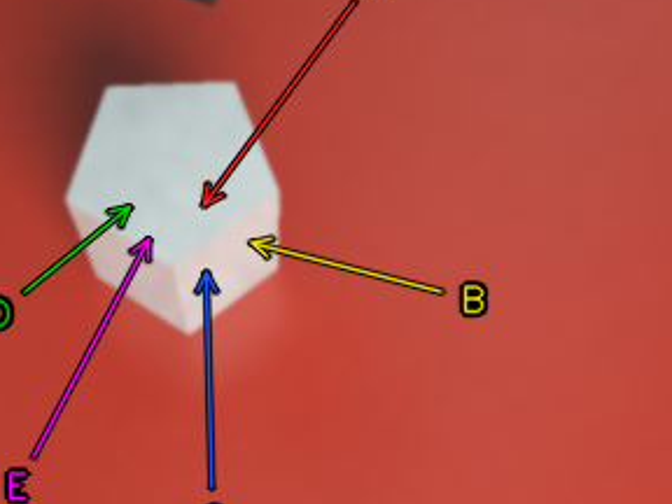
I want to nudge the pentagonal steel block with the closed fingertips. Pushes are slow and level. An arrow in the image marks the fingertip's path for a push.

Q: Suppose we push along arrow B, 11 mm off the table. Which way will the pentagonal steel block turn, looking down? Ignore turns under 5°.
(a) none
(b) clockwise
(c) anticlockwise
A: a
